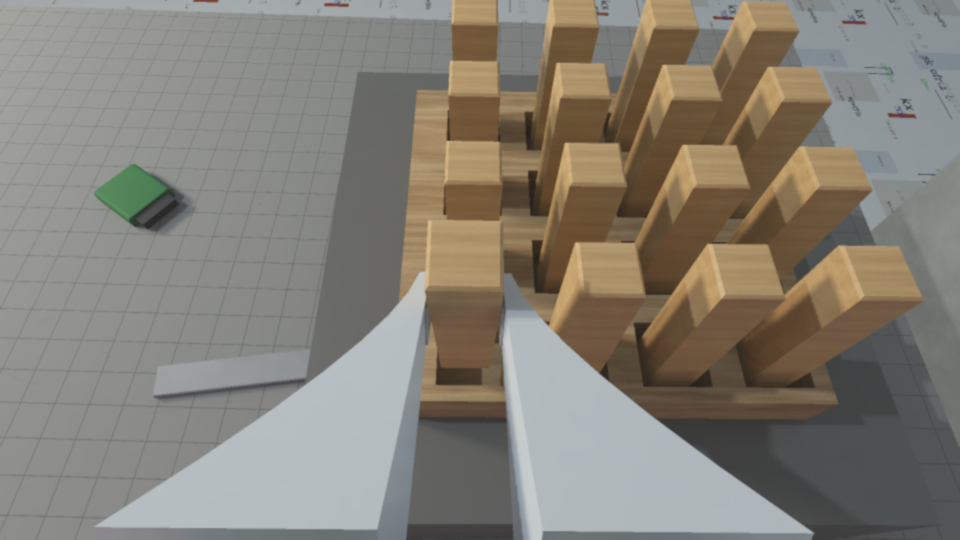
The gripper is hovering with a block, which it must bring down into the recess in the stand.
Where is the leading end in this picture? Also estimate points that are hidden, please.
[466, 344]
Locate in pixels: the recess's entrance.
[471, 352]
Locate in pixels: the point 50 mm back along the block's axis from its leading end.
[465, 299]
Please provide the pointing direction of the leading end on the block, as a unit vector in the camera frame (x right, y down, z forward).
[-0.02, 0.38, 0.92]
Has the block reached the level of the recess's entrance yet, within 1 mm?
No
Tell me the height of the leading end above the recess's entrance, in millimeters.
5 mm
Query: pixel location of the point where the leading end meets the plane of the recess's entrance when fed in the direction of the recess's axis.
[466, 350]
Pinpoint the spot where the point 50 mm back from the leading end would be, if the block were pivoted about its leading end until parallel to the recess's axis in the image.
[465, 276]
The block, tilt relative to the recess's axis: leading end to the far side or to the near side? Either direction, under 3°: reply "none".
Far side
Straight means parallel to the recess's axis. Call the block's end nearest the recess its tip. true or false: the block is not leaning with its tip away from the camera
false
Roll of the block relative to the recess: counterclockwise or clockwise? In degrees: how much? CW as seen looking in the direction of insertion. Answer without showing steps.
0°
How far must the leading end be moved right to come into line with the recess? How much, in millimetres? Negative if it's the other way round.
2
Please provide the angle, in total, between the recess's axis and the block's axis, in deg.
8°
